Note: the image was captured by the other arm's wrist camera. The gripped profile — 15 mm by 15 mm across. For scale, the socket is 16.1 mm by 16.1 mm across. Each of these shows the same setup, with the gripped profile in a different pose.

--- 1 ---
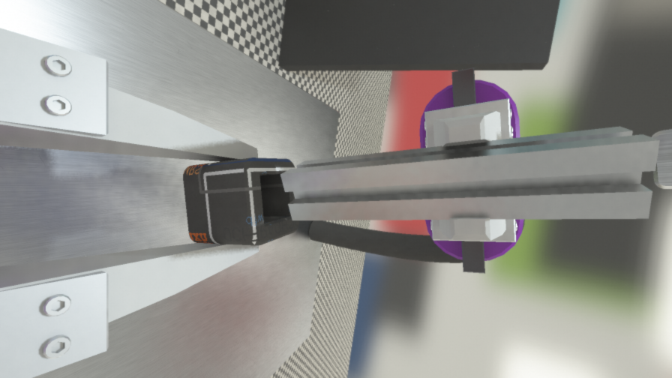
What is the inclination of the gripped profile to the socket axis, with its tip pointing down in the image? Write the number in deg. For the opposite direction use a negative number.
0

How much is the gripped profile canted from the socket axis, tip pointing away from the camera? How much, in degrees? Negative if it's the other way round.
0

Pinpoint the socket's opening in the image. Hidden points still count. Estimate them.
(278, 196)

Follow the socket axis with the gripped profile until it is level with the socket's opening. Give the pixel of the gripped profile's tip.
(272, 190)

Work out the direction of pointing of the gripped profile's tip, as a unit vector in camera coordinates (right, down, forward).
[-0.90, 0.05, 0.43]

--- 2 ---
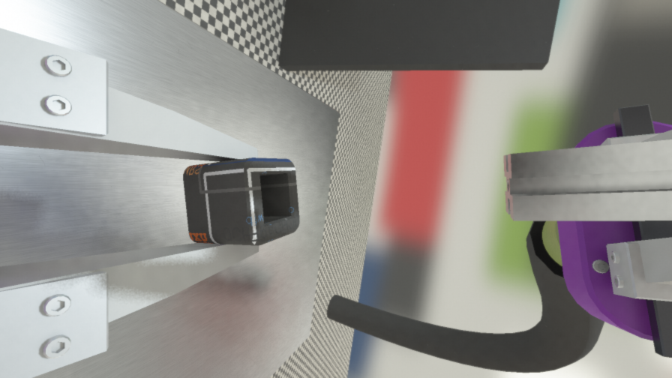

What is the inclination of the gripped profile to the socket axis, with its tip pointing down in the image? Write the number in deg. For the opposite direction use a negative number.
0

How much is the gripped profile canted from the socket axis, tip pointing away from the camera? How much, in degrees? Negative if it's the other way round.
0

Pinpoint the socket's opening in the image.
(278, 196)

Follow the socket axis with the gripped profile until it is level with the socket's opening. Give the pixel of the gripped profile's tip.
(278, 196)

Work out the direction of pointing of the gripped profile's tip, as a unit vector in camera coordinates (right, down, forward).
[-0.90, 0.05, 0.43]

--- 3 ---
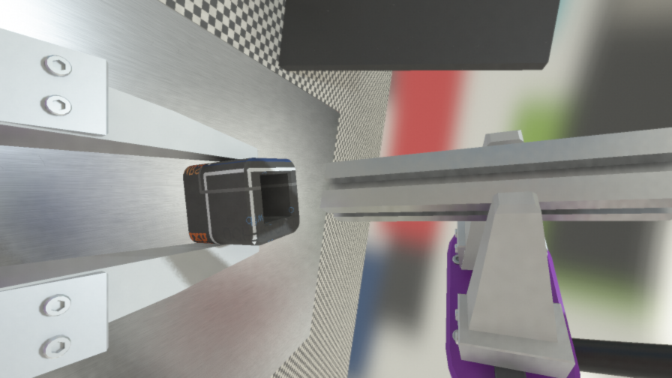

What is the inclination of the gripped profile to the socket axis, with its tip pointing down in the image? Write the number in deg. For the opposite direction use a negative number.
0

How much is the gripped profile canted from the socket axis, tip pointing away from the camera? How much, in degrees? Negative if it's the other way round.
0

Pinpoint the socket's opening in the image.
(278, 196)

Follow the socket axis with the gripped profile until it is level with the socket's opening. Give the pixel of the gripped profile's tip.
(284, 195)

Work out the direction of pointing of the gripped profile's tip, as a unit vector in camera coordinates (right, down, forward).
[-0.90, 0.05, 0.43]

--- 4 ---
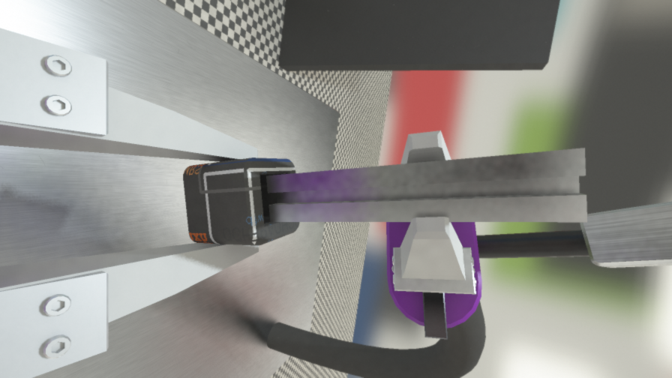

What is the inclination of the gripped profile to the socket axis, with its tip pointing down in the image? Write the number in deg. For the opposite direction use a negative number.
0

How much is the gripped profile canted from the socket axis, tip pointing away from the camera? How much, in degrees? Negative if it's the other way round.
0

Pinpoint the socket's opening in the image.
(278, 196)

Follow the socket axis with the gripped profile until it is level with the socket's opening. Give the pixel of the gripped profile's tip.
(278, 196)

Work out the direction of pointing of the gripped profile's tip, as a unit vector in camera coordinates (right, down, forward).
[-0.90, 0.05, 0.44]

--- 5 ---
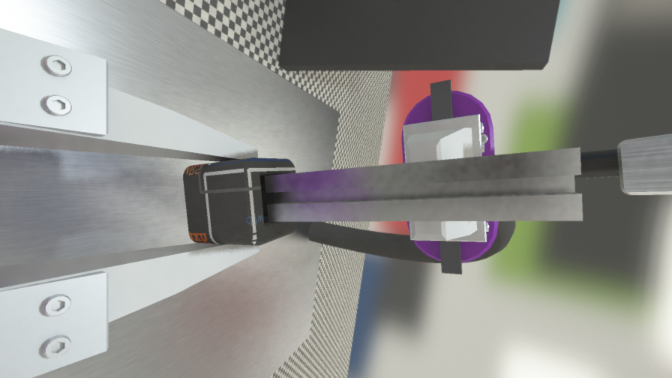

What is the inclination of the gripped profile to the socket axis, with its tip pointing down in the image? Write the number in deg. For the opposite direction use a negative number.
0

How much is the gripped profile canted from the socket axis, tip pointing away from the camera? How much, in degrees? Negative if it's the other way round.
0

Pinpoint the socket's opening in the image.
(278, 196)

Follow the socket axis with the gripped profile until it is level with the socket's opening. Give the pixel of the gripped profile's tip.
(278, 196)

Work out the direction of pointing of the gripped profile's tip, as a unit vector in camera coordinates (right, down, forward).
[-0.90, 0.05, 0.43]

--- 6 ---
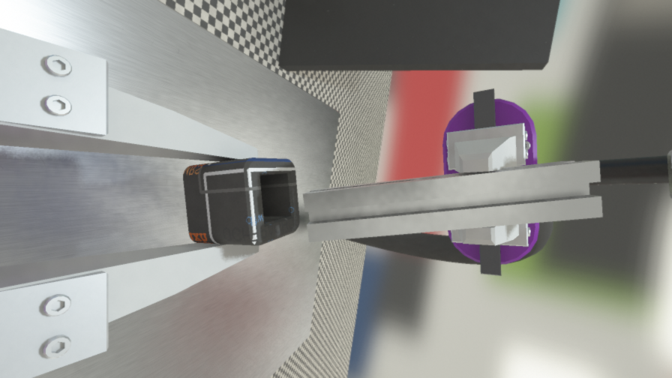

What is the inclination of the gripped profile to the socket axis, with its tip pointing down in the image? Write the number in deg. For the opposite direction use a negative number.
4

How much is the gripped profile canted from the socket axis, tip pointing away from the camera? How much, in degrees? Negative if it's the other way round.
-17

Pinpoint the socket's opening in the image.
(278, 196)

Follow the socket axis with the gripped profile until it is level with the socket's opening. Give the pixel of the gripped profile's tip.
(280, 214)

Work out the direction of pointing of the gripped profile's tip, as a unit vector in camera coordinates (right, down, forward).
[-0.98, 0.11, 0.16]

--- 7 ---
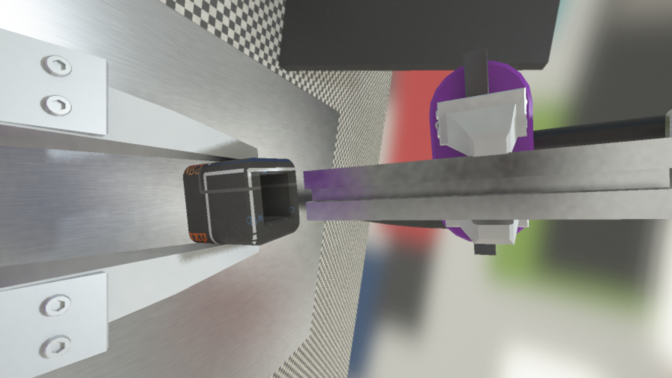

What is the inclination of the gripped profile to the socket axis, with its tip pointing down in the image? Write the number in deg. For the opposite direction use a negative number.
0

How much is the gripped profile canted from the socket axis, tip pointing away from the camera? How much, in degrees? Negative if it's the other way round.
0

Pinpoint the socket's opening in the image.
(278, 196)

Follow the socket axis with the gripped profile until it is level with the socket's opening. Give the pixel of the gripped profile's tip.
(278, 195)

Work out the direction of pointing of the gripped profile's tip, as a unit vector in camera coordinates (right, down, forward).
[-0.90, 0.05, 0.43]

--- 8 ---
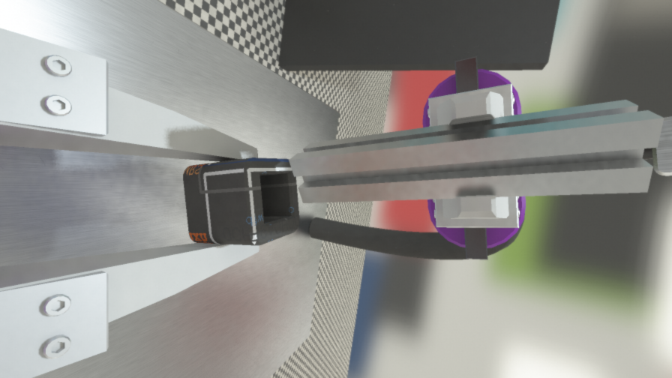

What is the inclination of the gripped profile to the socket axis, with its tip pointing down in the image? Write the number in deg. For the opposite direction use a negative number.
0

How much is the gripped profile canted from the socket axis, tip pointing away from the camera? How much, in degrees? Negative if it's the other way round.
0

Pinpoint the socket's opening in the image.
(278, 196)

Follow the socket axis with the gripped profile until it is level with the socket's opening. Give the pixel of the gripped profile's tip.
(277, 174)

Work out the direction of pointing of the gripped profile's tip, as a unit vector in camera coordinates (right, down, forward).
[-0.90, 0.05, 0.44]
